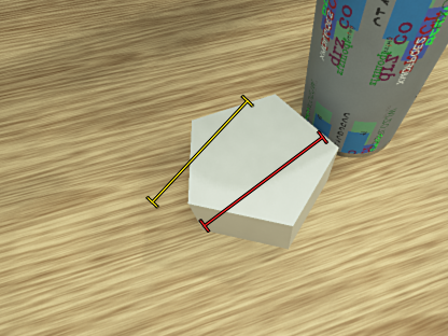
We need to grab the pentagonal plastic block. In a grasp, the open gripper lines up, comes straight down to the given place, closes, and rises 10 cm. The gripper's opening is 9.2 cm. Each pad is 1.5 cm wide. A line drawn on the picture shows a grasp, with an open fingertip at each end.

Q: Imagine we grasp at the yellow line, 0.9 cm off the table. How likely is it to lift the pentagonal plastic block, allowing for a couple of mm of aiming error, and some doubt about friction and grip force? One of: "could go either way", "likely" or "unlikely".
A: unlikely
